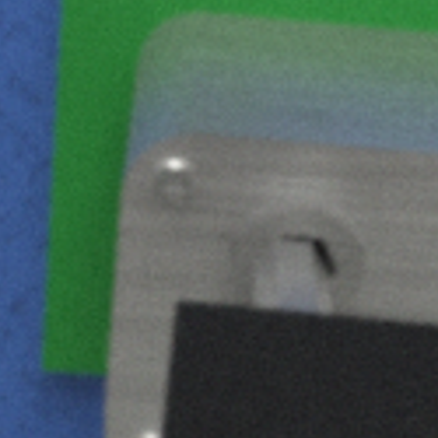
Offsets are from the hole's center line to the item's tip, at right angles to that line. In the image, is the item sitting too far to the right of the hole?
No
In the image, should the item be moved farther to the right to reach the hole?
Yes
